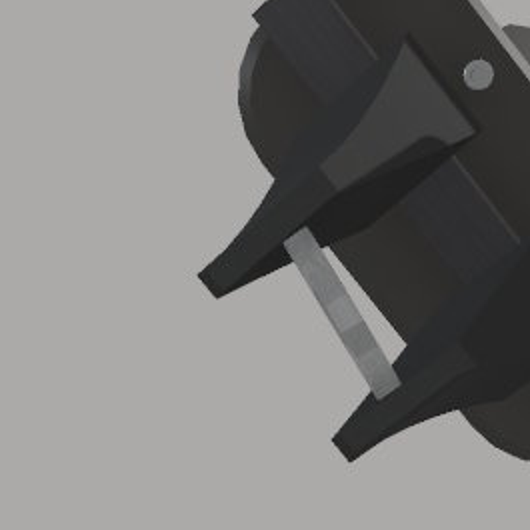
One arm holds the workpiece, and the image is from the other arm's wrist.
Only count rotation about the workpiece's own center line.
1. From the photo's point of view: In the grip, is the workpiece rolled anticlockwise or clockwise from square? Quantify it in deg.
8° clockwise

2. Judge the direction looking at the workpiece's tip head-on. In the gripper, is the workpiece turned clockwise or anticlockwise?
Clockwise

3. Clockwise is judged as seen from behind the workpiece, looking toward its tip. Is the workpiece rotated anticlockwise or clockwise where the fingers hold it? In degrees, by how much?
8° anticlockwise
